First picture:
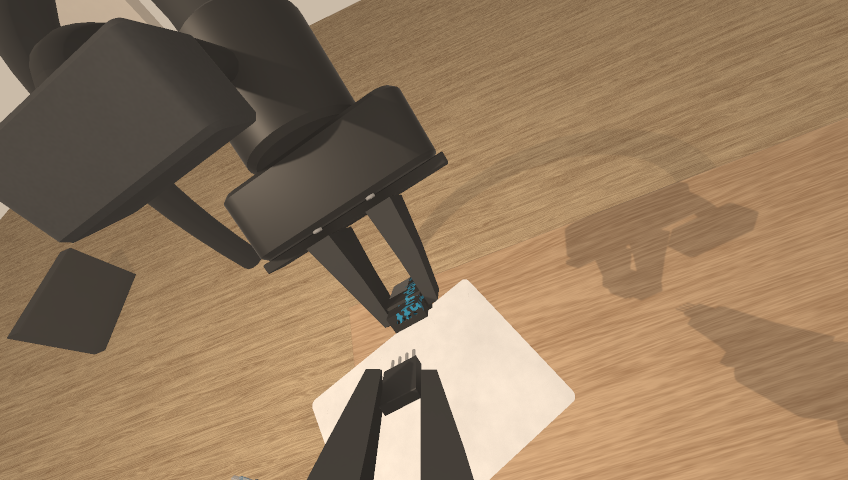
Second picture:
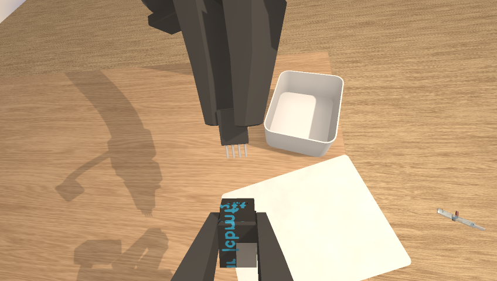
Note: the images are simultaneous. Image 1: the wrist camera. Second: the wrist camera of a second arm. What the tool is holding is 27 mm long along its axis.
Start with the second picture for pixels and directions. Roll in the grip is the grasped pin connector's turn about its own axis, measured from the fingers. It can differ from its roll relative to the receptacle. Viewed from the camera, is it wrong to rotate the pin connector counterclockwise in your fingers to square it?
Yes
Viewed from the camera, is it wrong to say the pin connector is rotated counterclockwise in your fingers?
No
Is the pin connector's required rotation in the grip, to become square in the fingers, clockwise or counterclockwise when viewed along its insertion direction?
Clockwise
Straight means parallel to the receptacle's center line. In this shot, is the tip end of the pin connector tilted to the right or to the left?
It's tilted to the right.
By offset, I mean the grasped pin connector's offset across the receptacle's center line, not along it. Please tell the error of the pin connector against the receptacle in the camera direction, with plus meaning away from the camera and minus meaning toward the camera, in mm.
+2 mm
